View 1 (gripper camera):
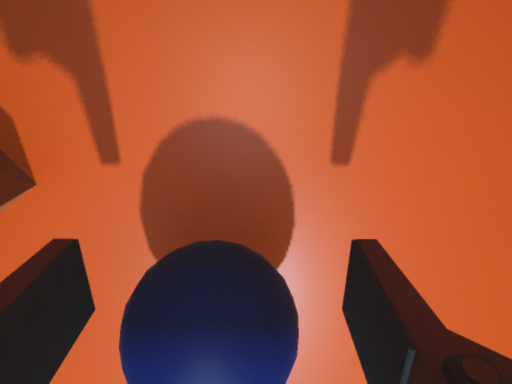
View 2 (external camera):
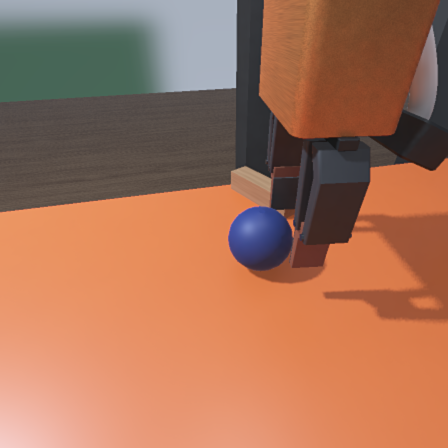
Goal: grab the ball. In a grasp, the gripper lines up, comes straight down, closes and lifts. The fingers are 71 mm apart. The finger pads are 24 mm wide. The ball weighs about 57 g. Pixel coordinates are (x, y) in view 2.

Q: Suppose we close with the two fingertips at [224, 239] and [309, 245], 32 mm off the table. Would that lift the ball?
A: Yes
